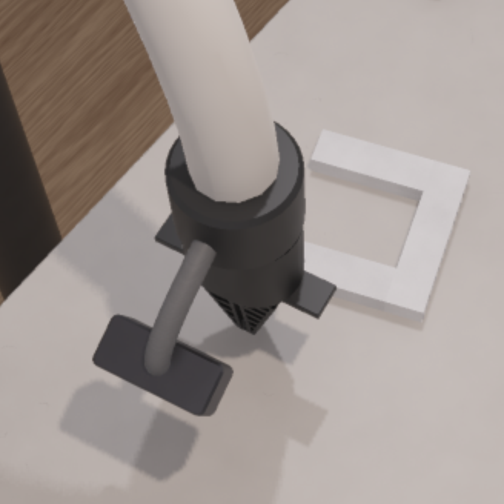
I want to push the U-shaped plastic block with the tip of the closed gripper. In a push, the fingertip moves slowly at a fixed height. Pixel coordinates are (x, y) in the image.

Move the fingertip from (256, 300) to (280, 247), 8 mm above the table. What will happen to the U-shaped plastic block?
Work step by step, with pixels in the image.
In the image, it goes mostly up.
The center of mass is at (383, 227).
The push's line passes left of the center of mass.
Pushing up, left of the center of mass, turns it clockwise.
Answer: It slides, and turns clockwise by about 15° (seen from above).
